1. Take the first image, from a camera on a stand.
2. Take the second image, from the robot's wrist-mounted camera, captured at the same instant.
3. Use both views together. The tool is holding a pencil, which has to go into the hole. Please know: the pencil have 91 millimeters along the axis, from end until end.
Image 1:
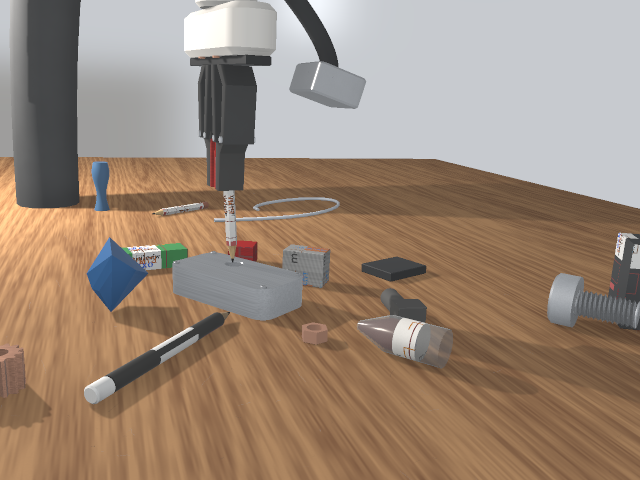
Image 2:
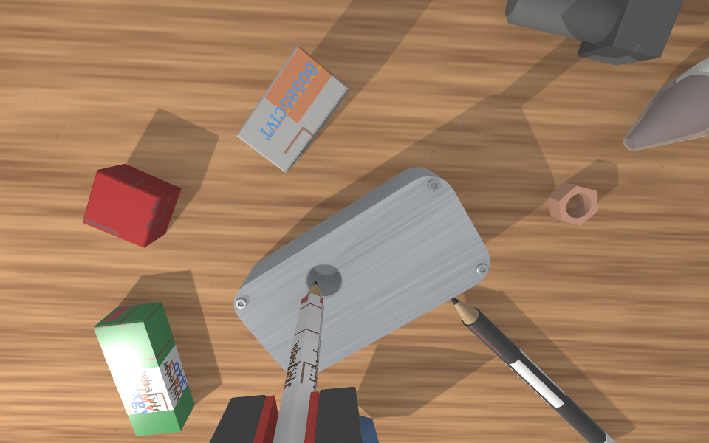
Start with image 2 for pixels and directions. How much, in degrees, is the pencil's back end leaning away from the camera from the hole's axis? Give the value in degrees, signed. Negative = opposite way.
+4
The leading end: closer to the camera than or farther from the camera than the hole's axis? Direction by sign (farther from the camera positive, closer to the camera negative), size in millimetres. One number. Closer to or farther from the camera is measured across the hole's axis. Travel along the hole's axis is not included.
+1
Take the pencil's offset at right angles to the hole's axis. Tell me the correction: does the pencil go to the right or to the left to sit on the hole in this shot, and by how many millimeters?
To the right, 3 millimeters
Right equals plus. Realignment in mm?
3 mm
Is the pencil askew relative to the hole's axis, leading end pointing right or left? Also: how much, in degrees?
left, 1°
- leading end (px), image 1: (232, 262)
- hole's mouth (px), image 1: (234, 263)
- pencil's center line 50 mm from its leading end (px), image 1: (229, 201)
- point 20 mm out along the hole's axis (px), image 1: (234, 239)
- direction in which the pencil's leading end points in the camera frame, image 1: [0.01, 0.96, 0.27]
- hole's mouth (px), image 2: (324, 281)
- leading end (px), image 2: (315, 282)
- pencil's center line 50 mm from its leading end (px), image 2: (302, 377)
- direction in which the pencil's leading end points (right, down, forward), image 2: [-0.03, -0.36, 0.93]
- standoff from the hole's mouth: 0 mm
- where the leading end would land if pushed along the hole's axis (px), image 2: (315, 282)
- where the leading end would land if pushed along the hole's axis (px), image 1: (232, 262)
